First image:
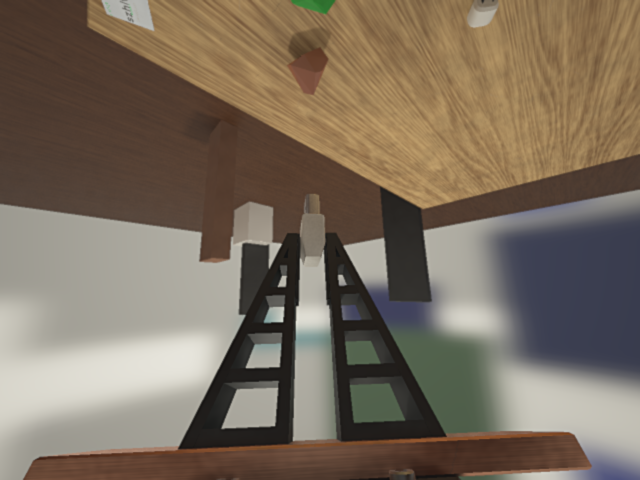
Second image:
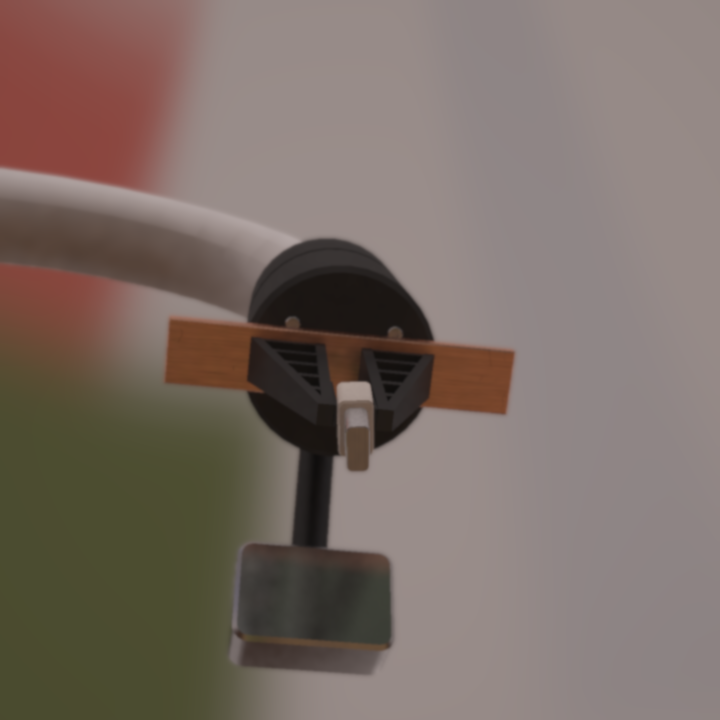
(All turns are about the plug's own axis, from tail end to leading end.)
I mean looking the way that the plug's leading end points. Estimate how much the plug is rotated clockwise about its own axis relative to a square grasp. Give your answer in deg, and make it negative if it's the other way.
7
